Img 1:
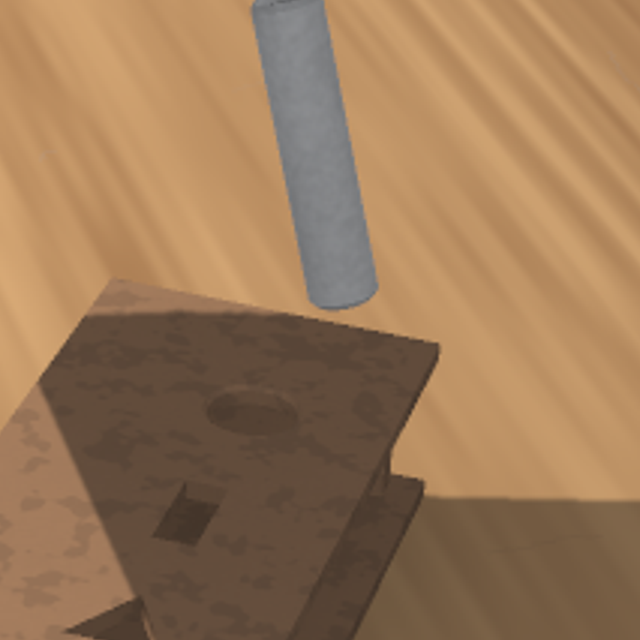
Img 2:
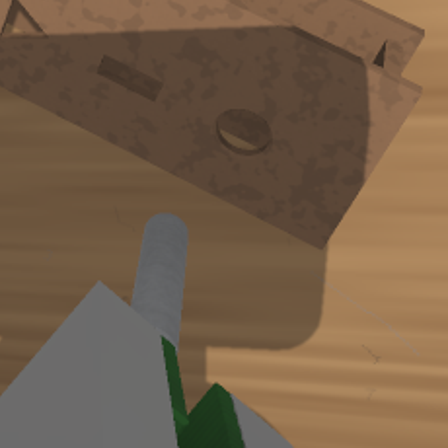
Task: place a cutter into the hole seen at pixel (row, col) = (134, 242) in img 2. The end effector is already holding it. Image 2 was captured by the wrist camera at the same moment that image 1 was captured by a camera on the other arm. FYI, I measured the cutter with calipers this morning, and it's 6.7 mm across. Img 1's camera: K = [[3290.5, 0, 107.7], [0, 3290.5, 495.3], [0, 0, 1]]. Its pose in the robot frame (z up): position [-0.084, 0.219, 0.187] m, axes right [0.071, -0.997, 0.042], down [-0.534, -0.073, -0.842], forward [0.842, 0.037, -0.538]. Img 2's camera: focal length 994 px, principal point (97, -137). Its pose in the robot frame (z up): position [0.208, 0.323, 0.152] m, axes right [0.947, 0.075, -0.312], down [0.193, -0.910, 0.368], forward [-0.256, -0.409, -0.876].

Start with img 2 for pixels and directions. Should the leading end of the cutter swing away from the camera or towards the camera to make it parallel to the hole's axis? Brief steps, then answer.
If it were straight, the cutter would be seen about 45° from end-on
It's seen about 29° from end-on
Its tail end leans 45 - 29 = 16° towards the camera, so its leading end points away from the camera
Answer: Towards
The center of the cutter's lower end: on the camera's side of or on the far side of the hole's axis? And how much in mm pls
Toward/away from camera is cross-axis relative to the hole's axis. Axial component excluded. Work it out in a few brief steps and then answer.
Img 2: leading end at (166, 231), hole at (242, 134)
Img 1: leading end at (344, 299), hole at (252, 409)
Let g be the gap along the axis, d the offset away from img 2's camera, and s the offset to the right in img 2
s ≈ -6.4 mm
In img 2 it looks 17.5 mm out along the axis: 0.62 g + 0.78 d + 0.02 s = 17.5
In img 1 it looks 11.1 mm out along the axis: 0.86 g - 0.06 d + 0.51 s = 11.1
Solving: g = 17.3 mm, d = 8.8 mm
Answer: 8.8 mm to the far side
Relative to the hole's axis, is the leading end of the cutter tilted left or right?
Left
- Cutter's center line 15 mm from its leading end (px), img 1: (315, 150)
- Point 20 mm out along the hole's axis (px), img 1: (266, 232)
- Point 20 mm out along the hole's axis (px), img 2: (217, 217)
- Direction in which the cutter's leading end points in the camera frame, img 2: [0.14, -0.14, 0.98]
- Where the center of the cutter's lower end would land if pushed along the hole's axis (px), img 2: (192, 160)
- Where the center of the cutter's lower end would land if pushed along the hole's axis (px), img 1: (330, 454)
